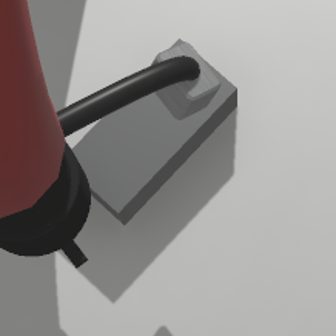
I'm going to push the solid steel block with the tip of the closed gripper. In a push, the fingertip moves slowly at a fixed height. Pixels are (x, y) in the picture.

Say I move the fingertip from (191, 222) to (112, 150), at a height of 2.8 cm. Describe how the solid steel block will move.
It slides, and turns clockwise by about 35° (seen from above).
